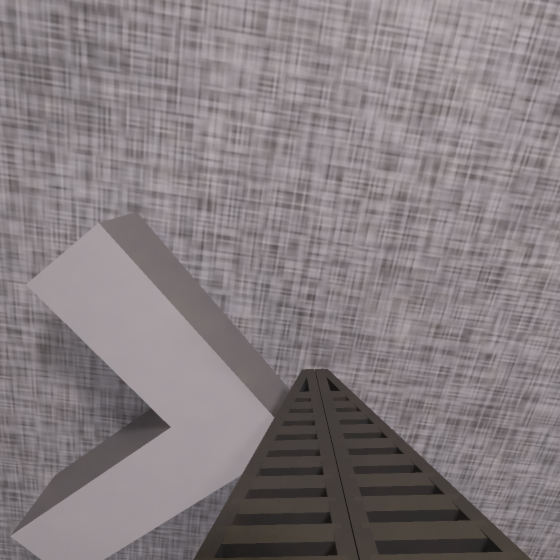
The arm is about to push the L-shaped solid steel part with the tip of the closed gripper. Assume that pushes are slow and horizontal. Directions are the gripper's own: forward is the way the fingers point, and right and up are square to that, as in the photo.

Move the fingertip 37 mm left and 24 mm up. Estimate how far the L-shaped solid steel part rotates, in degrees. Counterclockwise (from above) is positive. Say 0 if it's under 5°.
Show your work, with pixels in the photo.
The push goes from (314, 384) to (192, 319).
In the photo, it goes mostly left.
The center of mass is at (156, 413).
The push's line passes above the center of mass.
Pushing left, above the center of mass, turns it counterclockwise.
Answer: 12

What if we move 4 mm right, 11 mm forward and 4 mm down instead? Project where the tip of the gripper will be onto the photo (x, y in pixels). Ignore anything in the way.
(321, 377)

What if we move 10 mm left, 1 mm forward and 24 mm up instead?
(282, 313)
